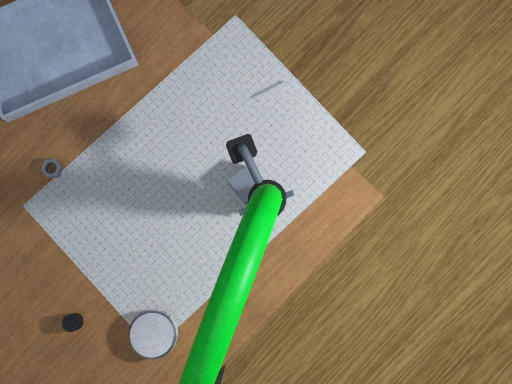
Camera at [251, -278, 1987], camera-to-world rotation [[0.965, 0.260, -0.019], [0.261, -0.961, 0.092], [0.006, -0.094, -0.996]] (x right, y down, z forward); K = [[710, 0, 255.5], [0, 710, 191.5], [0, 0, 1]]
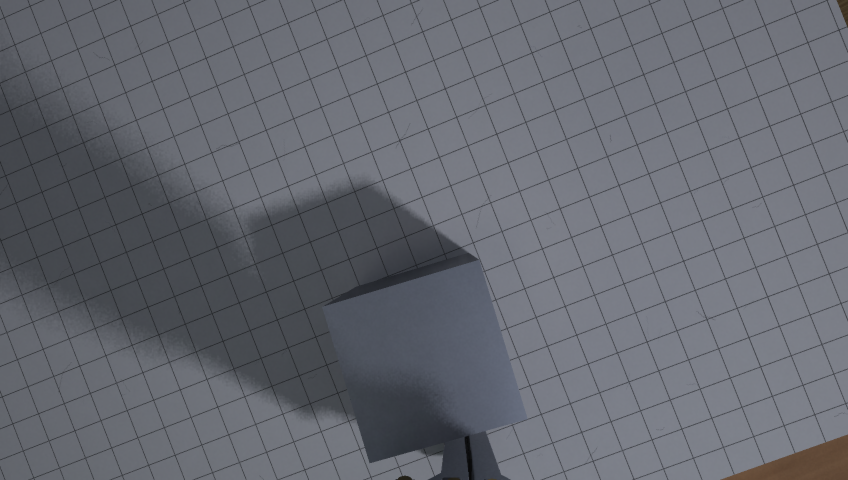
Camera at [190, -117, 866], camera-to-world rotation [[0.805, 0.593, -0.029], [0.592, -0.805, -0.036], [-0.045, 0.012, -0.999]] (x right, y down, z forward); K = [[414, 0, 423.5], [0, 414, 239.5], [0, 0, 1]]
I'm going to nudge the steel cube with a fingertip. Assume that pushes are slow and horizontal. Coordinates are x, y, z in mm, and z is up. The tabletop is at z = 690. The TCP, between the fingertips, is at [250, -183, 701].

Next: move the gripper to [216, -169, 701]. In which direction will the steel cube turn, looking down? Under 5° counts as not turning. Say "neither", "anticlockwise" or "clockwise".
clockwise

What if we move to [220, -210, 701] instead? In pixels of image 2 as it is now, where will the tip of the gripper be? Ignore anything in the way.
[366, 464]

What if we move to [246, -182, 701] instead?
[458, 448]
